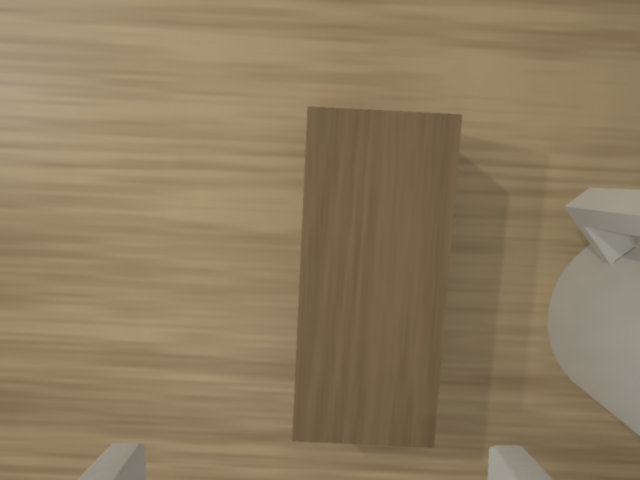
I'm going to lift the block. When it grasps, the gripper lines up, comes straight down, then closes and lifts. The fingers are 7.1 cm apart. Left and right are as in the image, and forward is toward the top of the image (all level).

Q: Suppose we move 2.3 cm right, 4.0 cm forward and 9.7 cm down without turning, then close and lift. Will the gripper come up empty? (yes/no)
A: no
